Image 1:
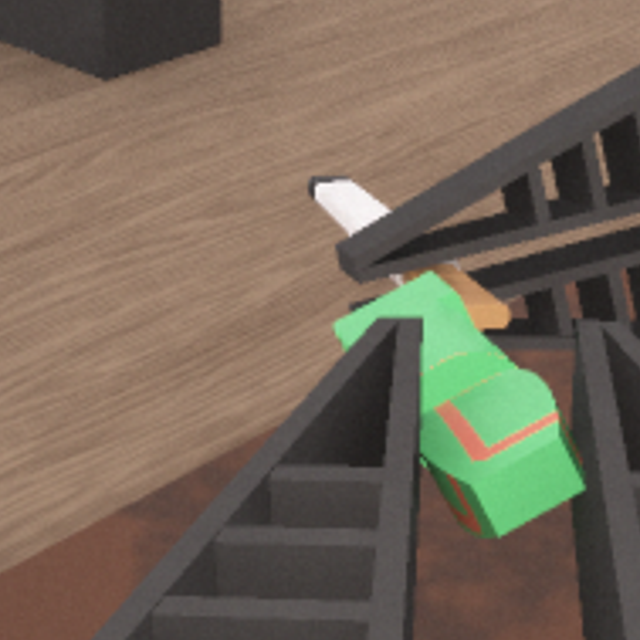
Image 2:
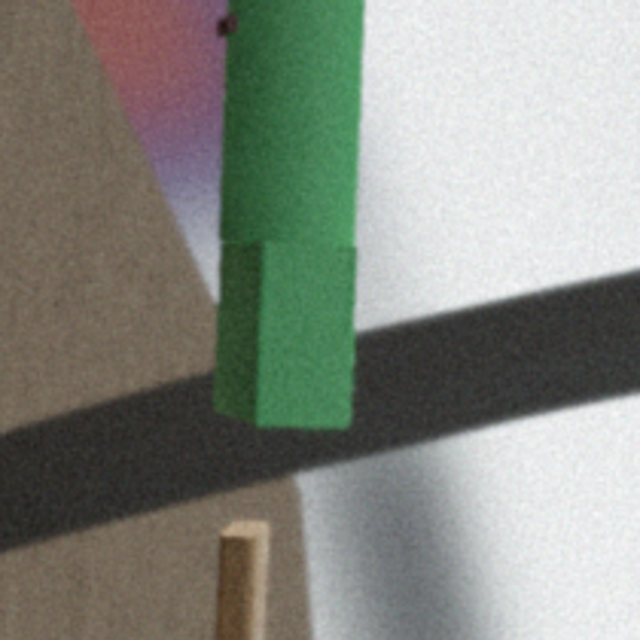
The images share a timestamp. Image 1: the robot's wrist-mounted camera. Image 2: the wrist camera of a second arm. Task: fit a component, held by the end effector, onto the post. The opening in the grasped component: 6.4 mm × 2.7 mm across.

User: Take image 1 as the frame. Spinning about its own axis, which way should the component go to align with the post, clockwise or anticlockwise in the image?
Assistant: It should go clockwise.

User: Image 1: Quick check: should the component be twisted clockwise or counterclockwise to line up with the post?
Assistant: clockwise

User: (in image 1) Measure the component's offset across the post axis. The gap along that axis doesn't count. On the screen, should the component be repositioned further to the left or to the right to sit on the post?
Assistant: It should be repositioned further to the right.

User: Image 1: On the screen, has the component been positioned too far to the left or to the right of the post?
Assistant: It has been positioned too far to the left.

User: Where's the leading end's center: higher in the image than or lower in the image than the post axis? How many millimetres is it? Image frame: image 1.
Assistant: 0 mm

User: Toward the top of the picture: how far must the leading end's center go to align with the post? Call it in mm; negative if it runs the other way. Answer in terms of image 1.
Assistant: 0

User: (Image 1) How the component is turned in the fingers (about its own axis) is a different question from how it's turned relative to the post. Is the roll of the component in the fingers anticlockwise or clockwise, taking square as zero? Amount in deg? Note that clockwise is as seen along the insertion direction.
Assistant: anticlockwise, 28 degrees
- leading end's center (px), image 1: (397, 327)
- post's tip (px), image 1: (477, 317)
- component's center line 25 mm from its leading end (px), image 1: (447, 388)
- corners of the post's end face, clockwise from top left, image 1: (445, 306), (509, 304), (509, 328), (445, 330)
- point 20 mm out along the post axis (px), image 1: (525, 360)
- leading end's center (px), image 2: (278, 419)
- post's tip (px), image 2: (244, 528)
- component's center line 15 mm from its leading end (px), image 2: (288, 195)
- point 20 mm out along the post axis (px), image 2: (258, 203)
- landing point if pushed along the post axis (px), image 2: (274, 509)
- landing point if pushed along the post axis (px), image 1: (388, 315)
